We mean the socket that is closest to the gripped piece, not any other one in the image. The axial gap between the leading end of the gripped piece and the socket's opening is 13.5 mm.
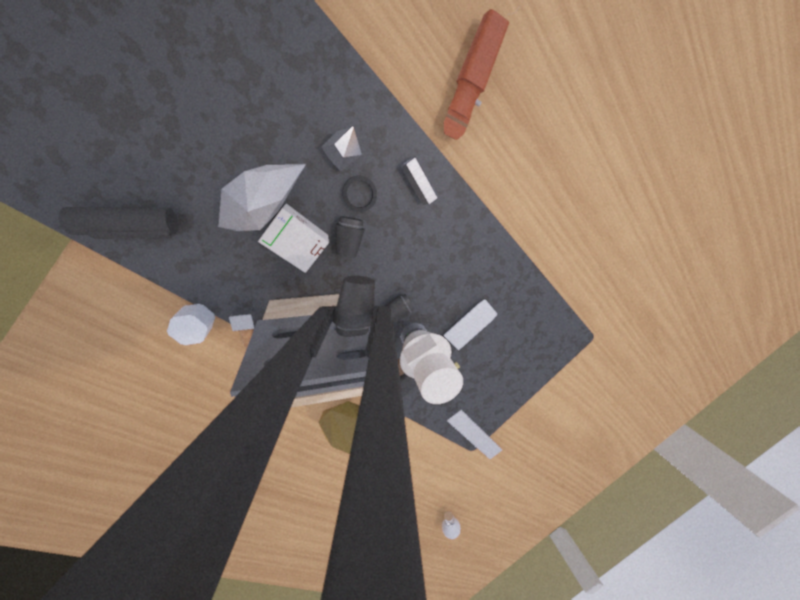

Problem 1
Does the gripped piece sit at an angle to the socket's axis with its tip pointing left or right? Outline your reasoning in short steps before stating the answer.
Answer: Tip at (352, 331)
20 mm back along its center line: (357, 296)
If it were straight, that would be at (349, 296)
The difference has a component of 7.2 px right
At about 2.01 px/mm, that's 7.2 / 2.01 = 3.6 mm
Its back end leans asin(3.6 / 20) = 10° that way, so its tip points left
So: left
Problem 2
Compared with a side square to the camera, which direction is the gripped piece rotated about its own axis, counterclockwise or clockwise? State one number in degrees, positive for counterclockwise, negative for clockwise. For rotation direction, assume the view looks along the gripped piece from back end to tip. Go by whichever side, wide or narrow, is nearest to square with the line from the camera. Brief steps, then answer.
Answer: Across its tip, its midline runs from (336, 332) to (366, 329)
Square to the camera, that would run from (335, 329) to (368, 333)
So it's rolled about 25° counterclockwise
So: +25
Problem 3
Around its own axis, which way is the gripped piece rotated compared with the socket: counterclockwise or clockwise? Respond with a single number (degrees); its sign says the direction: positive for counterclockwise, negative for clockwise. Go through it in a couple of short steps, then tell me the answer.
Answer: Across its tip, its midline runs from (336, 332) to (366, 329)
Matched to the socket, that would run from (335, 330) to (368, 331)
So it's rolled about 16° counterclockwise
So: +16
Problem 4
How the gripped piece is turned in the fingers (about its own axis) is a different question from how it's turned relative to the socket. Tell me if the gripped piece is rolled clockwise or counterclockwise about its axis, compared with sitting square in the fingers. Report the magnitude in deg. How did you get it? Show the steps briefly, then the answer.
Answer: Across its tip, its midline runs from (336, 332) to (366, 329)
Square in the fingers, that would run from (336, 328) to (368, 333)
So it's rolled about 30° counterclockwise
So: counterclockwise, 30 deg
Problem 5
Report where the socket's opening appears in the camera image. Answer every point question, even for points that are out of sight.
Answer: (353, 352)
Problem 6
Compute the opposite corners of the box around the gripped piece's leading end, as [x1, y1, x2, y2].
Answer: [336, 325, 367, 336]
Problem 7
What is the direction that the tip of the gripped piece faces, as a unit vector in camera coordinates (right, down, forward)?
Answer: [-0.18, 0.91, 0.38]
